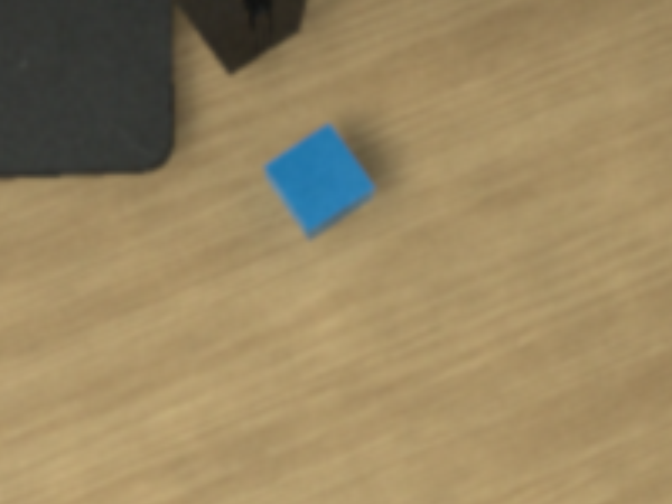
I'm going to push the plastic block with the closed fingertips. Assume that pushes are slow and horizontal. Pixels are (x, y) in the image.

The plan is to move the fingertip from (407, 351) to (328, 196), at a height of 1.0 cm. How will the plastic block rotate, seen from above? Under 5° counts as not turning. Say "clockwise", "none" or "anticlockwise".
none
